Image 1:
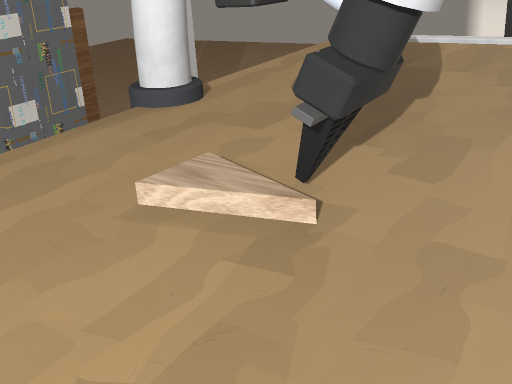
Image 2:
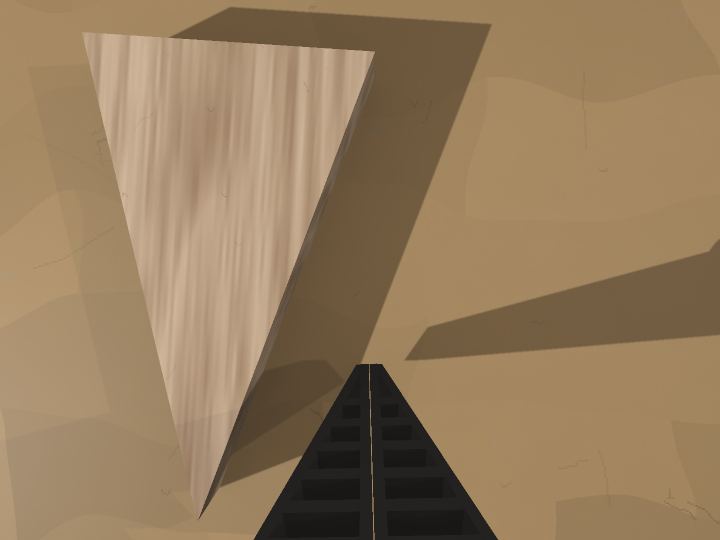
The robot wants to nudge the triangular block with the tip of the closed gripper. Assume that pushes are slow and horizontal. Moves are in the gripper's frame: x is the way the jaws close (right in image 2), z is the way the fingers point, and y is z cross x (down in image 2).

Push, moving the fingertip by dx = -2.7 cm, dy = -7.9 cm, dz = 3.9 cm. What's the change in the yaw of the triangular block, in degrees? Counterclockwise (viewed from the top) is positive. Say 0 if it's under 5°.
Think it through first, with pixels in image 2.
The push goes from (369, 374) to (262, 64).
In image 2, it goes mostly up.
The center of mass is at (227, 209).
The push's line passes right of the center of mass.
Pushing up, right of the center of mass, turns it counterclockwise.
Answer: 25

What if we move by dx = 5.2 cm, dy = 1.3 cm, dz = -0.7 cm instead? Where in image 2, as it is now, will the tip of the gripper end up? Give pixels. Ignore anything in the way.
(557, 423)
